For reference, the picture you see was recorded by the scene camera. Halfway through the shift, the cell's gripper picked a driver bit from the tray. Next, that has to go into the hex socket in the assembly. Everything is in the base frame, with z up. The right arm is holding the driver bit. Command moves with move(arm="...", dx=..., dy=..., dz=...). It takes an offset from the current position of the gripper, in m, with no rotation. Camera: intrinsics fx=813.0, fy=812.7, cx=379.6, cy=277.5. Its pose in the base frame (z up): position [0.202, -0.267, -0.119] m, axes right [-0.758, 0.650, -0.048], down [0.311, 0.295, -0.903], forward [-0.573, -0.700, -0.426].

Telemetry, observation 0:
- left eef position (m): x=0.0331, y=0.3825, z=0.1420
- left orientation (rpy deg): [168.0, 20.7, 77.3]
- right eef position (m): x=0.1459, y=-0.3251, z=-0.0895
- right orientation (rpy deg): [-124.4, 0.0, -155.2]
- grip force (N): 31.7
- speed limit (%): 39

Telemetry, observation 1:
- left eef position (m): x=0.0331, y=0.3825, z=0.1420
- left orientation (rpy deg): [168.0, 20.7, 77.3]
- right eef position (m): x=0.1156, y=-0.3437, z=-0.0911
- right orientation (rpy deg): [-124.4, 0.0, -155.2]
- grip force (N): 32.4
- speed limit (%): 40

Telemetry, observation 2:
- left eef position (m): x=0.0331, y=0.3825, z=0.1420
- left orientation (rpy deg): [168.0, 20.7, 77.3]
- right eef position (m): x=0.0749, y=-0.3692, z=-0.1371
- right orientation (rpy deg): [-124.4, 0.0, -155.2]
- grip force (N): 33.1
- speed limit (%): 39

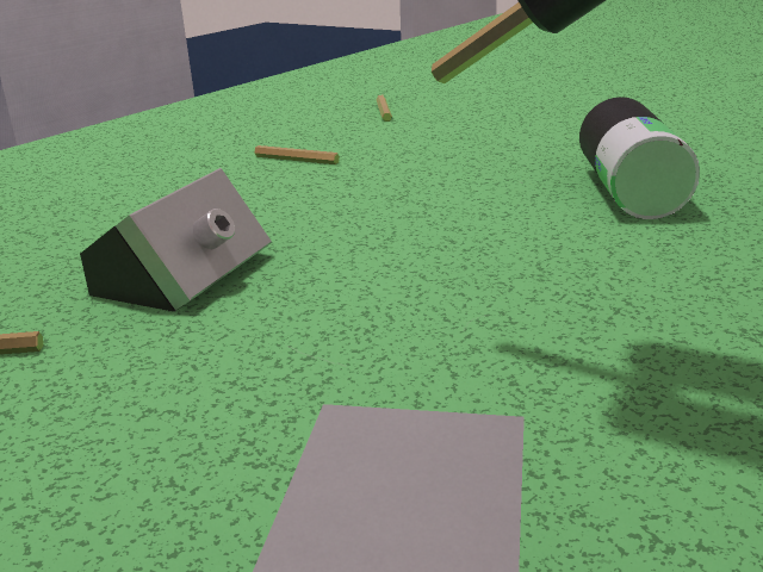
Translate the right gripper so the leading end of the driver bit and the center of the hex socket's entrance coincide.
move(arm="right", dx=0.0254, dy=-0.0548, dz=-0.0404)
